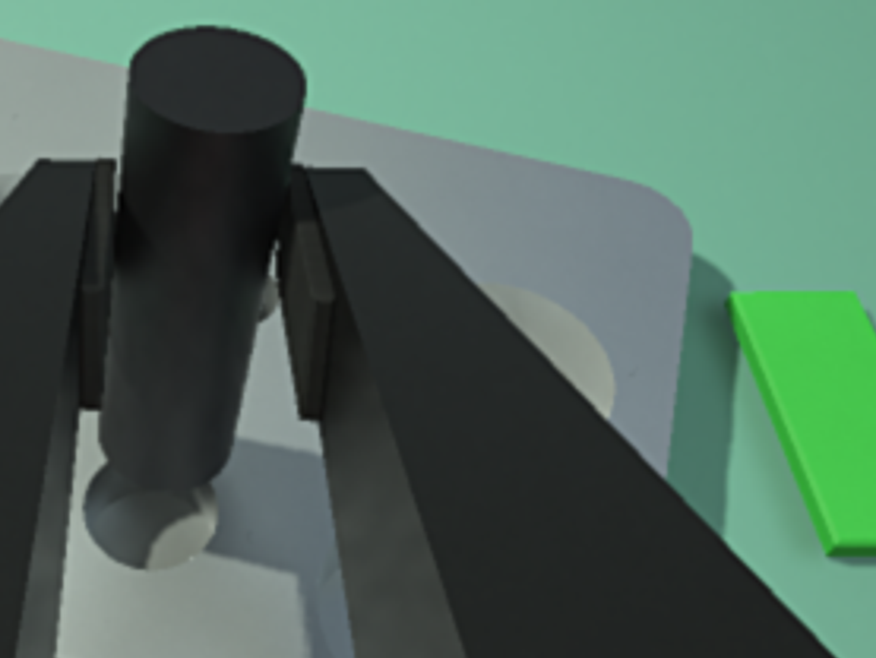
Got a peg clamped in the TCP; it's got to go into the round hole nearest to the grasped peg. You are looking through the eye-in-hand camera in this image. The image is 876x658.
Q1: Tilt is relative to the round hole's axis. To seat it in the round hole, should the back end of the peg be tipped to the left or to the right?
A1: left

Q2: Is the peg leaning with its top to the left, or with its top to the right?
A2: Top to the right

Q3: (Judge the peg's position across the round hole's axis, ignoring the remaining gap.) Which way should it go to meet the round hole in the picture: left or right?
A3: Left

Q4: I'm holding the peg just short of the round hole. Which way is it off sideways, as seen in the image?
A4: Right.

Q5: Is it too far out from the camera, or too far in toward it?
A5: Too far out from the camera, 5.6 mm.

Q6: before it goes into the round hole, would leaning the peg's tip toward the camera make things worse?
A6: yes

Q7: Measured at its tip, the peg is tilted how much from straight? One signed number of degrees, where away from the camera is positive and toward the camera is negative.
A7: -5.5°
